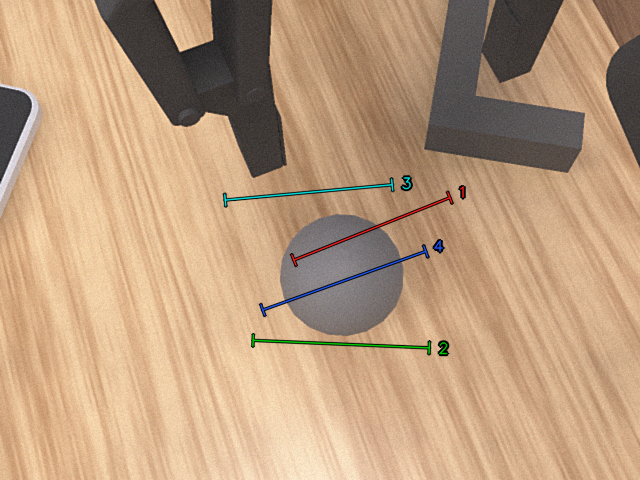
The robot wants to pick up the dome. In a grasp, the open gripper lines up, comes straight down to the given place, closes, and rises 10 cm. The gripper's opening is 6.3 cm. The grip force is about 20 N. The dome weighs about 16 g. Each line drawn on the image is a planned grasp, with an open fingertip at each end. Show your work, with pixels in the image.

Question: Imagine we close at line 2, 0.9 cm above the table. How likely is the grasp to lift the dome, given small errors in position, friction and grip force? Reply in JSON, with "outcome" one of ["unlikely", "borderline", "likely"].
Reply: Open fingertips: (253, 340) and (429, 347)
Way in: clear.
Between the pads: nothing. They close 0.2 cm to the side of it.
Answer: {"outcome": "unlikely"}
